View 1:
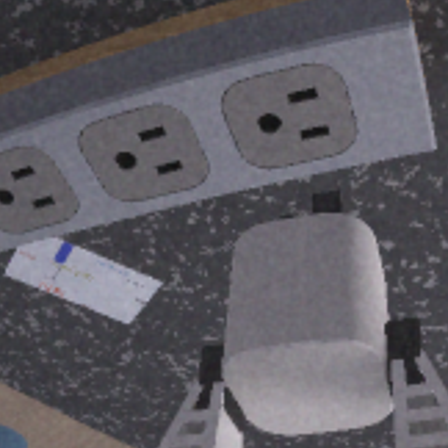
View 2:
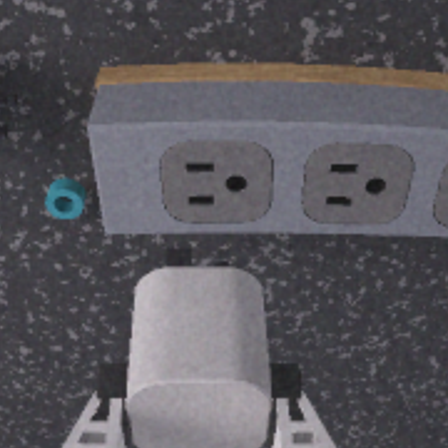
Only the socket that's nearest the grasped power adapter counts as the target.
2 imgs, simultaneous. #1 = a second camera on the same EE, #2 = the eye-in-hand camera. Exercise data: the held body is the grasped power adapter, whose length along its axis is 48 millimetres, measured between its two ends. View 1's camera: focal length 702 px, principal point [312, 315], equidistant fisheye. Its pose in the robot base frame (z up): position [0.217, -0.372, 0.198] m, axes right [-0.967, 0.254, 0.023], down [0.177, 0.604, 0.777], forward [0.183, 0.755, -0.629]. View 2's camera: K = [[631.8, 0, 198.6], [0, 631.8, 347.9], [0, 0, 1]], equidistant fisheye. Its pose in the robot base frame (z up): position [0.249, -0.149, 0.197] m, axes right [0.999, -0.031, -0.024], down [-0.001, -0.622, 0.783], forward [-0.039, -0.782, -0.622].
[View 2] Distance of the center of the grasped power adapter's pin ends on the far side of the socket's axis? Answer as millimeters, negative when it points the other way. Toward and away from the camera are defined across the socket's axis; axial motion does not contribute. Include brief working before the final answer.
View 2: tip at [199, 266], socket at [217, 184]
View 1: tip at [311, 216], socket at [290, 118]
Let g be the gap along the axis, d the offset away from view 2's camera, and s the offset to the right in view 2
s ≈ -4.6 mm
In view 2 it looks 21.4 mm out along the axis: 0.6 g + 0.8 d + 0.02 s = 21.4
In view 1 it looks 22.7 mm out along the axis: 0.57 g - 0.8 d + 0.2 s = 22.7
Solving: g = 38.6 mm, d = -2.1 mm
Answer: -2.1
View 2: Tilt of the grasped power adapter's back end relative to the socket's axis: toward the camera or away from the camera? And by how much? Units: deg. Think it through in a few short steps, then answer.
If it were straight, the grasped power adapter would be seen about 44° from end-on
It's seen about 44° from end-on
Its back end leans 44 - 44 = 0°
Answer: 0°
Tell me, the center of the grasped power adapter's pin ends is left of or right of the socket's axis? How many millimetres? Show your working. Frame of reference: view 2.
Tip at [199, 266], socket at [217, 184]
Gap along the axis ≈ 38.6 mm
Pushed straight in, it lands at [202, 178]
Its miss has a component of 15.2 px left
Scale that way ≈ 3.27 px/mm
Offset = 15.2 / 3.27 = 4.6 mm
Answer: Left, 4.6 mm
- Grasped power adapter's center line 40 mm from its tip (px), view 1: [311, 358]
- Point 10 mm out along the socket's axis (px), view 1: [290, 140]
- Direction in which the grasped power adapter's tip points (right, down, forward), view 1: [0.00, -0.78, 0.62]
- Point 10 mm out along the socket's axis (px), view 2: [217, 204]
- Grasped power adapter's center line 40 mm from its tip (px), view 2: [199, 393]
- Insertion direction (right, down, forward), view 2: [0.02, -0.78, 0.62]
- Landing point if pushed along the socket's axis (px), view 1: [308, 121]
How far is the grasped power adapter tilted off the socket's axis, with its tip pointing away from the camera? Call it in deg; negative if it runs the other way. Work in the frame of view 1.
0
